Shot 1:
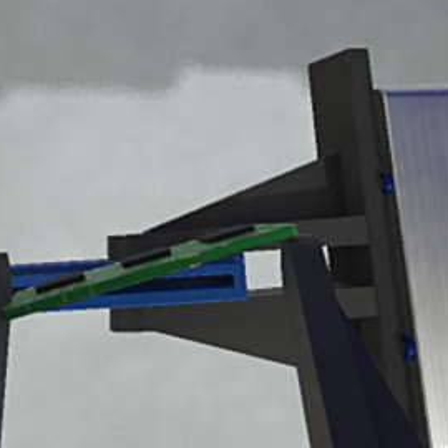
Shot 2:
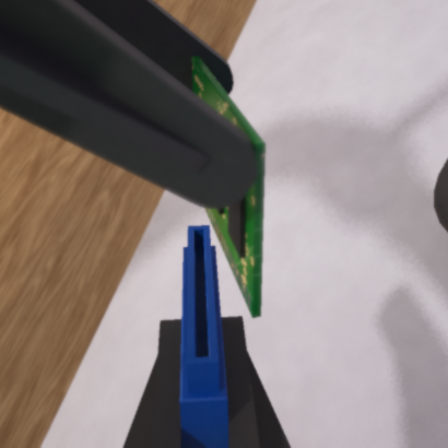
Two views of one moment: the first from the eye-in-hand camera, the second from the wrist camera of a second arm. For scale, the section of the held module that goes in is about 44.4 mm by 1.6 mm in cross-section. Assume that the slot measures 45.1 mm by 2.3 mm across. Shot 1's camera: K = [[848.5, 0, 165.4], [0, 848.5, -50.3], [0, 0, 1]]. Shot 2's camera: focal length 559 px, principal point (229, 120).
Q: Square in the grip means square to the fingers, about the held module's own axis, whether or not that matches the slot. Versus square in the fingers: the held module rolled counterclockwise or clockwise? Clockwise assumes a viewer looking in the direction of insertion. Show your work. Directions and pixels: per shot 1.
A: Across its leading end, its midline runs from (19, 296) to (251, 228)
Square in the fingers, that would run from (17, 269) to (255, 253)
So it's rolled about 12° counterclockwise
Answer: counterclockwise
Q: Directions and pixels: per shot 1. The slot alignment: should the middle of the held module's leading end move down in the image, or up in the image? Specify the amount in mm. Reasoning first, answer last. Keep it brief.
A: Leading end at (138, 261), slot at (118, 287)
Gap along the axis ≈ 12.2 mm
Pushed straight in, it lands at (138, 258)
Its miss has a component of 28.6 px up in the image
Scale that way ≈ 5.46 px/mm
Offset = 28.6 / 5.46 = 5.2 mm
Answer: down, 5.2 mm
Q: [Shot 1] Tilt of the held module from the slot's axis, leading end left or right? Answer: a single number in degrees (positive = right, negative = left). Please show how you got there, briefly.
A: Leading end at (138, 261)
30 mm back along its center line: (152, 270)
If it were straight, that would be at (136, 271)
The difference has a component of 15.4 px right
At about 6.7 px/mm, that's 15.4 / 6.7 = 2.3 mm
Its back end leans asin(2.3 / 30) = 4° that way, so its leading end points left
Answer: -4
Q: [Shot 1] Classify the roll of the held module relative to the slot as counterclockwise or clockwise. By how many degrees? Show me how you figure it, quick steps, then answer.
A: Across its leading end, its midline runs from (19, 296) to (251, 228)
Matched to the slot, that would run from (17, 269) to (255, 253)
So it's rolled about 12° counterclockwise
Answer: counterclockwise, 12°
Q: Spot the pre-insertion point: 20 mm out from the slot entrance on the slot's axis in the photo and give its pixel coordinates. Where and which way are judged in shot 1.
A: (115, 296)
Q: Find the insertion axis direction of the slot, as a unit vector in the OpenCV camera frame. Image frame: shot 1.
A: [-0.02, 0.30, 0.95]
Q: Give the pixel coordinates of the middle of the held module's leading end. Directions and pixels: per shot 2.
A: (223, 243)
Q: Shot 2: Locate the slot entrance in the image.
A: (200, 281)
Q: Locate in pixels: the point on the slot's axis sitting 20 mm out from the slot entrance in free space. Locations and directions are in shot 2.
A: (198, 201)
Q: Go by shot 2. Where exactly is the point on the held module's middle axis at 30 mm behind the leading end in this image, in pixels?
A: (221, 111)
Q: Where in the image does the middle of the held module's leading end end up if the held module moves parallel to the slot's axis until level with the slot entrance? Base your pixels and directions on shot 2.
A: (223, 292)
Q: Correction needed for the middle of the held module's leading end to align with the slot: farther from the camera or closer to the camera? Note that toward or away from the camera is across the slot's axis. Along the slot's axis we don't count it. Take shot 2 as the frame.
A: farther
